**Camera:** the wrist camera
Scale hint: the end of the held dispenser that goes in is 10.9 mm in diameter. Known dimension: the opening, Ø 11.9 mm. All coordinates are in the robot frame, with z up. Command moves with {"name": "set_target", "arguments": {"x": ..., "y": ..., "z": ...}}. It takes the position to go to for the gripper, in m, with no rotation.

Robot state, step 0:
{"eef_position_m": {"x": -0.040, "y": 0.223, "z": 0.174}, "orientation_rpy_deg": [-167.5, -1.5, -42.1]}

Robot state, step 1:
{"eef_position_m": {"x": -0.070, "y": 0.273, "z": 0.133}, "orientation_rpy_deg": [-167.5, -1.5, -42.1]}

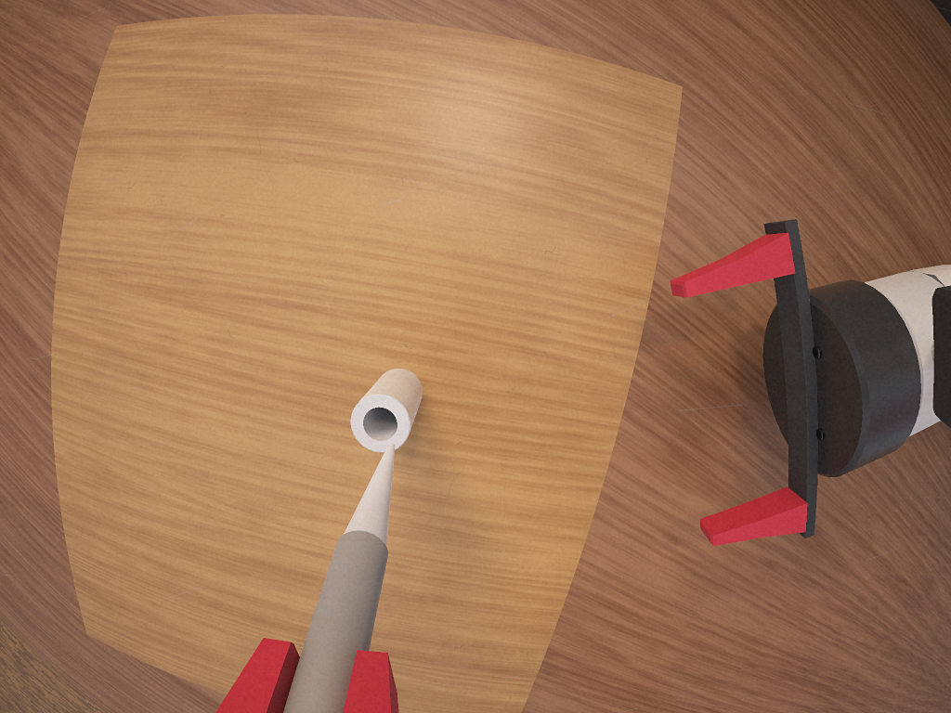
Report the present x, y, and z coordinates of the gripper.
{"x": -0.070, "y": 0.273, "z": 0.133}
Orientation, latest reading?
[-167.5, -1.5, -42.1]
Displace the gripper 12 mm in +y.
{"name": "set_target", "arguments": {"x": -0.070, "y": 0.285, "z": 0.133}}
